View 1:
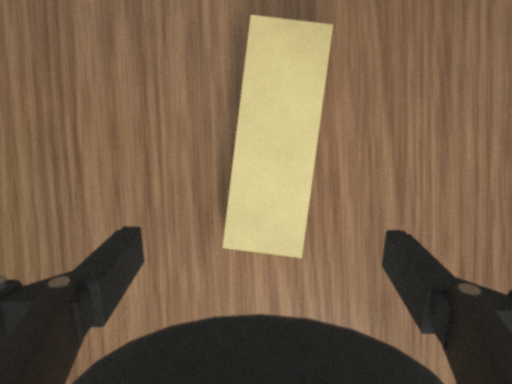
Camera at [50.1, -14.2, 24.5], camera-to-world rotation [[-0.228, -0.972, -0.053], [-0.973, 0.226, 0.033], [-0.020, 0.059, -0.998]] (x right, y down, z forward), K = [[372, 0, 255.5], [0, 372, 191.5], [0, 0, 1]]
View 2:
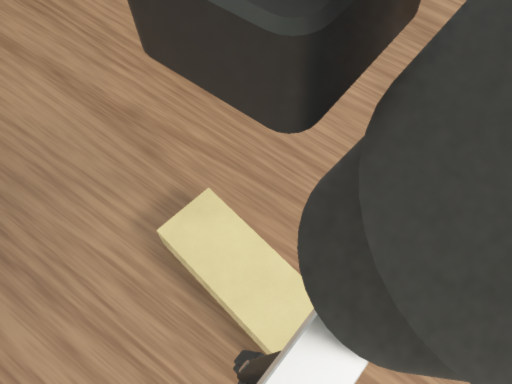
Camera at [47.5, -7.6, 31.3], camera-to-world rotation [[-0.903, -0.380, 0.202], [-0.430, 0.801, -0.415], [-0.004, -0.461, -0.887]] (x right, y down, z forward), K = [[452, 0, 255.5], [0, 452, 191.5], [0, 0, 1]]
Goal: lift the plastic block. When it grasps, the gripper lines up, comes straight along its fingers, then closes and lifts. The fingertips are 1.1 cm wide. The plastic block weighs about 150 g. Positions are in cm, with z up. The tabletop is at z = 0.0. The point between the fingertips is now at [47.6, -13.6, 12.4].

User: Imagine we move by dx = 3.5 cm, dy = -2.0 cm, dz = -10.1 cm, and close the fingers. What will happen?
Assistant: It's held firmly, and lifts cleanly.
